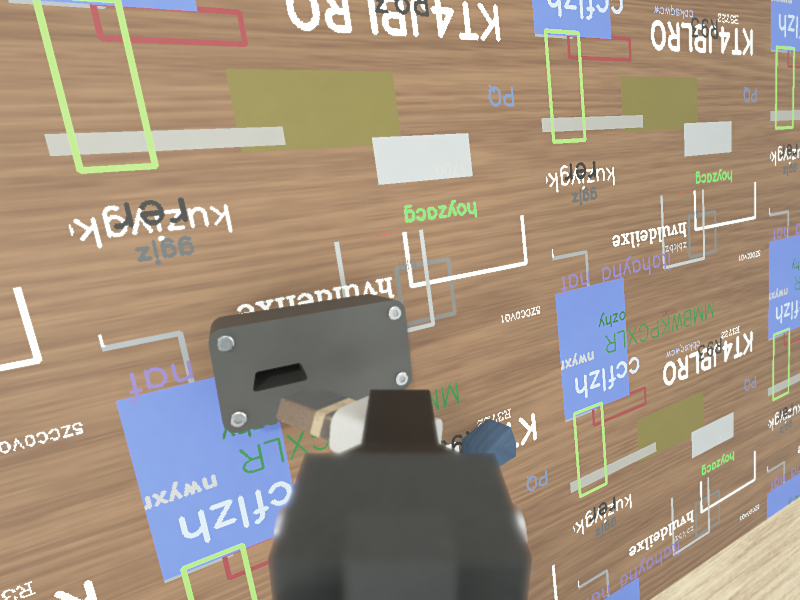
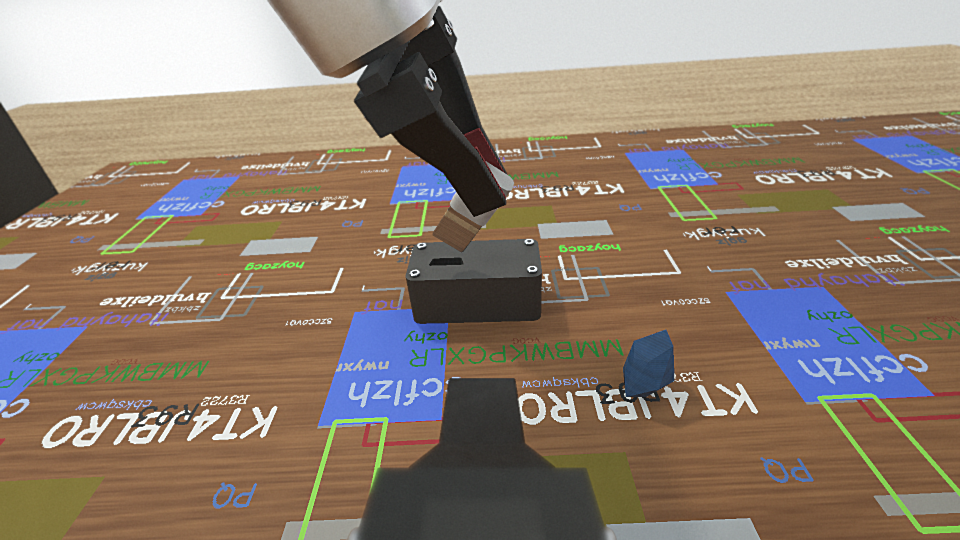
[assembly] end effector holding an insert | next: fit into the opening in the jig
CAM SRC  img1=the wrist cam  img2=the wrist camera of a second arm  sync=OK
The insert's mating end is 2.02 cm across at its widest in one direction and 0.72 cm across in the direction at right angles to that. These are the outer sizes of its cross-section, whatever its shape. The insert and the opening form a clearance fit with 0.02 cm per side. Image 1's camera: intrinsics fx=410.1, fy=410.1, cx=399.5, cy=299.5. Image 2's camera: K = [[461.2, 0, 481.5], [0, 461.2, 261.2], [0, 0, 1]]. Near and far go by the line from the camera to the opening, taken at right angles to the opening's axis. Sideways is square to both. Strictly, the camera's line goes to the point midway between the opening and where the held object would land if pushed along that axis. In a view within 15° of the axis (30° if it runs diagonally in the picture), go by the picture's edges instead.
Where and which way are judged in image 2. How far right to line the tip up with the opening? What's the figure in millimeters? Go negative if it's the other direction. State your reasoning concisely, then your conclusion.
Tip at (448, 240), opening at (446, 261)
Gap along the axis ≈ 17.6 mm
Pushed straight in, it lands at (451, 266)
Its miss has a component of 4.5 px right
Scale that way ≈ 1.71 px/mm
Offset = 4.5 / 1.71 = 2.6 mm
=> -2.6
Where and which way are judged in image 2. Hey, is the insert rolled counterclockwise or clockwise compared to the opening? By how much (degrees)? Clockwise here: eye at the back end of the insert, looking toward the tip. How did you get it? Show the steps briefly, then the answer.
Across its tip, its midline runs from (434, 231) to (462, 248)
Matched to the opening, that would run from (433, 233) to (463, 247)
So it's rolled about 10° clockwise
=> 10° clockwise
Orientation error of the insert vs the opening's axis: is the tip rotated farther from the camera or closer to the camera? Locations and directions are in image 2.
Farther
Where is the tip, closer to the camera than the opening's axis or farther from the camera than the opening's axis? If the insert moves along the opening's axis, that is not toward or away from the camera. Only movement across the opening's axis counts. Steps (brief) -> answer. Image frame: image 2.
Image 2: tip at (448, 240), opening at (446, 261)
Image 1: tip at (298, 401), opening at (279, 376)
Let g be the gap along the axis, d the offset away from image 2's camera, and s the offset to the right in image 2
s ≈ 2.6 mm
In image 2 it looks 11.6 mm out along the axis: 0.83 g + 0.56 d = 11.6
In image 1 it looks 10.6 mm out along the axis: 0.3 g - 0.95 d + 0.12 s = 10.6
Solving: g = 17.5 mm, d = -5.3 mm
=> Closer
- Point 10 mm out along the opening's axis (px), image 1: (283, 383)
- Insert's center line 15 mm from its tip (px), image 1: (330, 413)
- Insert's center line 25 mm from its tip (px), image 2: (469, 210)
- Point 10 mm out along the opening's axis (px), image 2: (444, 247)
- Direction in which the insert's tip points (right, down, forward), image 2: [-0.49, 0.61, 0.62]
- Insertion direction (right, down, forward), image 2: [0.06, 0.82, 0.57]
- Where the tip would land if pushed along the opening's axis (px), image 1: (290, 386)
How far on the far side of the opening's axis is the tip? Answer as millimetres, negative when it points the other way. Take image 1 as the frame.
5.7
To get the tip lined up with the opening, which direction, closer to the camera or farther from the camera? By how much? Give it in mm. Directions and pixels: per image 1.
5.7 mm closer
